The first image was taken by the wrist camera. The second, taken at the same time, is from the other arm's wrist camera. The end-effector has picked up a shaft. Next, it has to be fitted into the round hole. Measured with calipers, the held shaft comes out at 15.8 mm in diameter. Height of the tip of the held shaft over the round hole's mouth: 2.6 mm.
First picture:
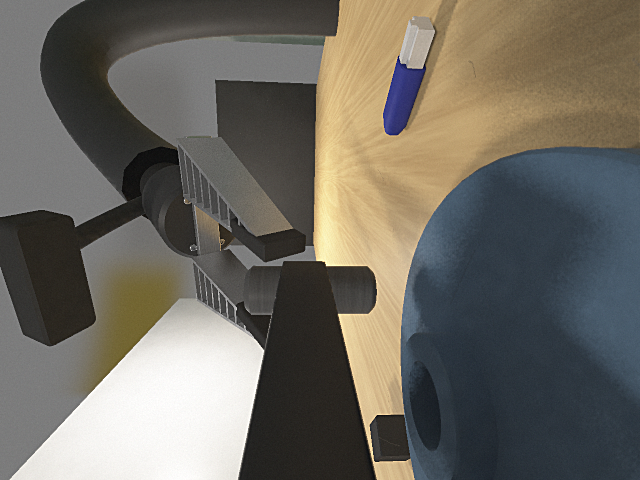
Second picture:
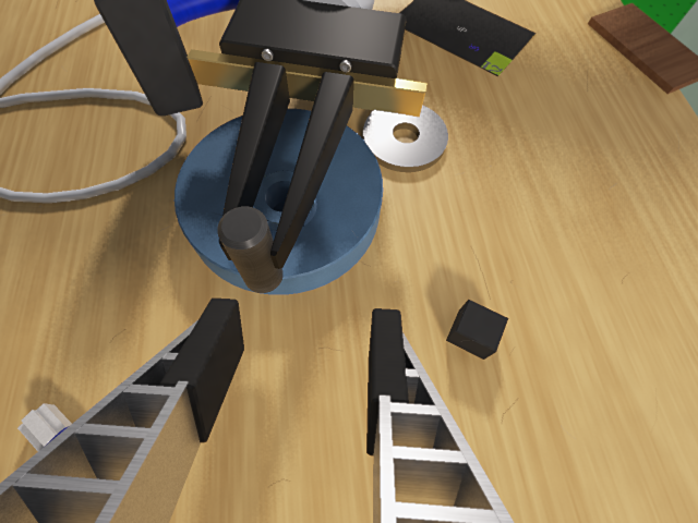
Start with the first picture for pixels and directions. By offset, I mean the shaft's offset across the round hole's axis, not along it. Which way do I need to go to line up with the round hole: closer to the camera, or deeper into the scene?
Closer to the camera.

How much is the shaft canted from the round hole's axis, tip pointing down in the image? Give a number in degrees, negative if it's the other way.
0
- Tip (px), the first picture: (372, 289)
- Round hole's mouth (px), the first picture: (423, 403)
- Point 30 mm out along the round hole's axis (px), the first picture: (283, 406)
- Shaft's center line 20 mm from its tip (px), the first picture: (312, 289)
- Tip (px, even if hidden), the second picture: (264, 276)
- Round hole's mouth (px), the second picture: (284, 196)
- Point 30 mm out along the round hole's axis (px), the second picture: (274, 151)
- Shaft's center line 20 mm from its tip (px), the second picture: (254, 255)
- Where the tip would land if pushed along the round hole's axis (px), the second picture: (265, 279)
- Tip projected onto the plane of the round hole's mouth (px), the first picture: (379, 289)

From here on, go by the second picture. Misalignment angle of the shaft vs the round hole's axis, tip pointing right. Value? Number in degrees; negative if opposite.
0
